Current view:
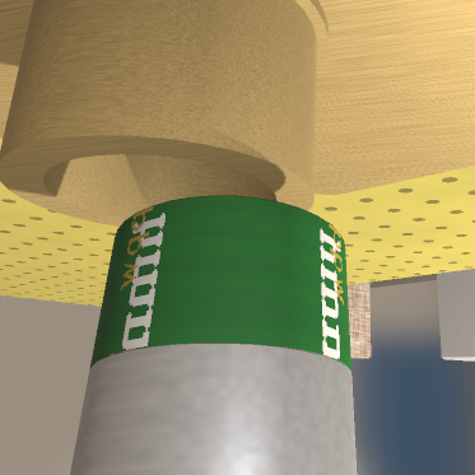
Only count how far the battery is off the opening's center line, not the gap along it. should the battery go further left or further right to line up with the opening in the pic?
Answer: further left
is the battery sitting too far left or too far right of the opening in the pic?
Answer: too far right
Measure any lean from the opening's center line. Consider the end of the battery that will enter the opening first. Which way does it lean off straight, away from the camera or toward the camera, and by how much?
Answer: Away from the camera, 12°
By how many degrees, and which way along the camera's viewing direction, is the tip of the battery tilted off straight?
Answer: 12° away from the camera
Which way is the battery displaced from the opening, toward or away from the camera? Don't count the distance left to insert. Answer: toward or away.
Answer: toward
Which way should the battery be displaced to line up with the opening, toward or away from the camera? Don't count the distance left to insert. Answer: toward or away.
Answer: away
